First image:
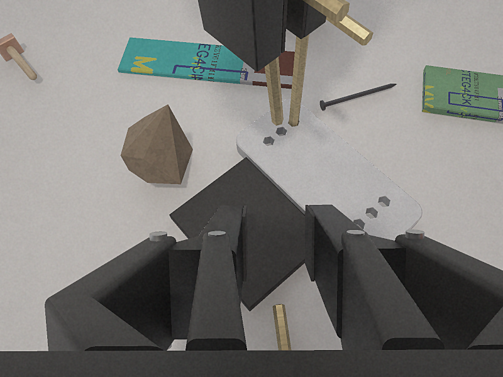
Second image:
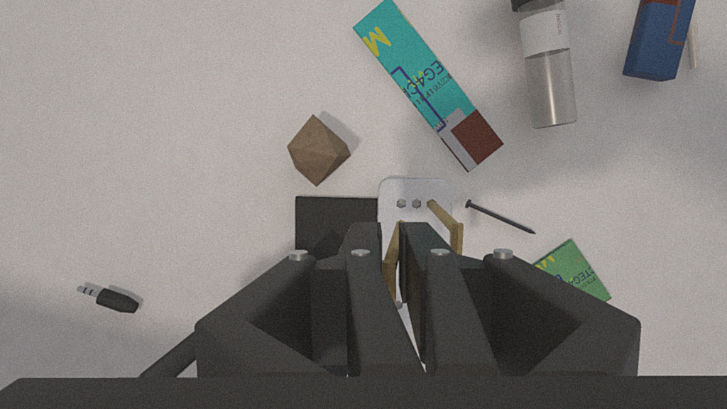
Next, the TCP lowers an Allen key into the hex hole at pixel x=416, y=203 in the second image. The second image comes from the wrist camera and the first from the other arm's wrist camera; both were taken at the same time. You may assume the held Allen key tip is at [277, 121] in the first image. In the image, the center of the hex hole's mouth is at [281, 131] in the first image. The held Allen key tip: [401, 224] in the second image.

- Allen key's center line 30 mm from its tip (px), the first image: [273, 77]
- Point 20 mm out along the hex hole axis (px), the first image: [282, 105]
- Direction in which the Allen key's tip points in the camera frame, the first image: [0.11, 0.38, 0.92]
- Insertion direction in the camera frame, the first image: [0.03, 0.45, 0.89]
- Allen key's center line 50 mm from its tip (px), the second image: [394, 248]
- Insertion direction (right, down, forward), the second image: [0.01, -0.14, 0.99]
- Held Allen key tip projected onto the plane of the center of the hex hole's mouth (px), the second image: [397, 216]
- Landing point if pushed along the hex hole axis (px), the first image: [276, 152]

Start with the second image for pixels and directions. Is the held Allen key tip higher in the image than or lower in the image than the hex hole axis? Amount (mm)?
Lower, 6.9 mm

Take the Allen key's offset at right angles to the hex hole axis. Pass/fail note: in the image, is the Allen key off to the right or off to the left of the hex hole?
Off to the left

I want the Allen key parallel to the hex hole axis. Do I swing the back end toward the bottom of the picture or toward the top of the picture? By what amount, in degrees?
0°

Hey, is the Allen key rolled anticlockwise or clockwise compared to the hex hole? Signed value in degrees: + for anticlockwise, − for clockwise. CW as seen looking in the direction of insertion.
+2

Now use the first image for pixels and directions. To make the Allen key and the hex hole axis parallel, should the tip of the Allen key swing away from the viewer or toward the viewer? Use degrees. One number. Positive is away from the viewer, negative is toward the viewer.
-5

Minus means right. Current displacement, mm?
1.9 mm

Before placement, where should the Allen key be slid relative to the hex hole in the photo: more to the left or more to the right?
It should be slid more to the right.
